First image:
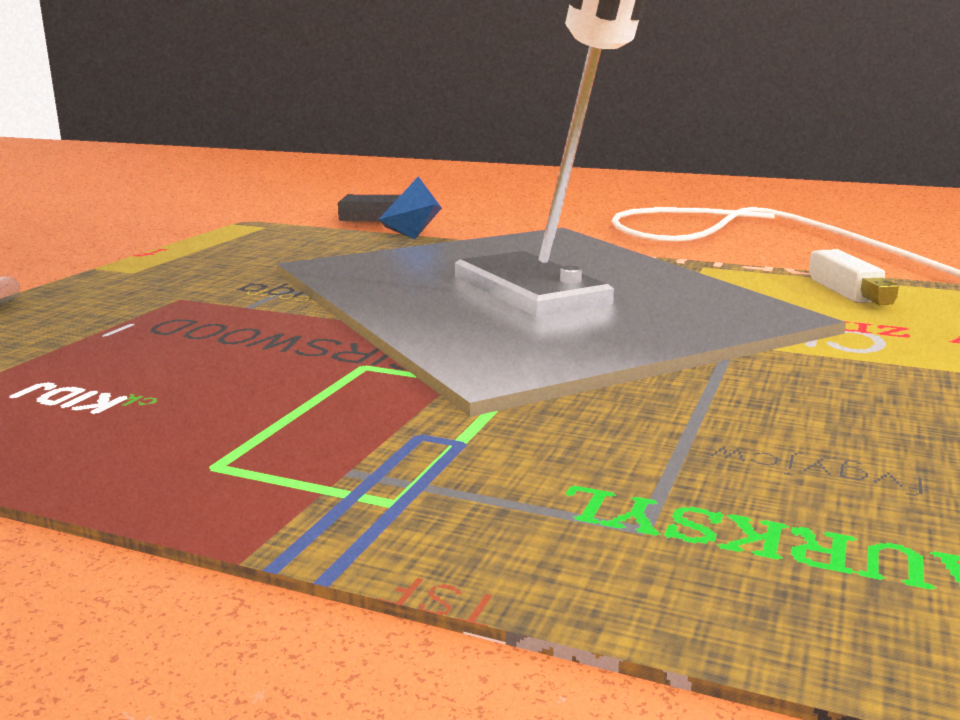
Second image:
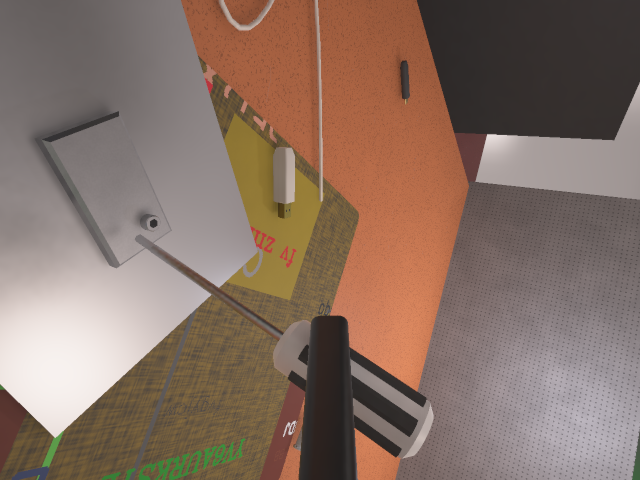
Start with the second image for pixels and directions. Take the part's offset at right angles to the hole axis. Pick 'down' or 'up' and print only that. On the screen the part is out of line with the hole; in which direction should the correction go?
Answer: up
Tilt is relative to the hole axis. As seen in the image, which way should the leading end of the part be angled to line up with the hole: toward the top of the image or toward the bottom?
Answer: bottom
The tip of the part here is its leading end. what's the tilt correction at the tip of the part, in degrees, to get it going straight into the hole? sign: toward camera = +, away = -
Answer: -16°
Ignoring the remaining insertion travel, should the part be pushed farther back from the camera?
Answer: Yes.
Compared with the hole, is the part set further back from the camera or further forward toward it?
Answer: Further forward
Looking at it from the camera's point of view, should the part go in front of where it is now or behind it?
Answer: behind
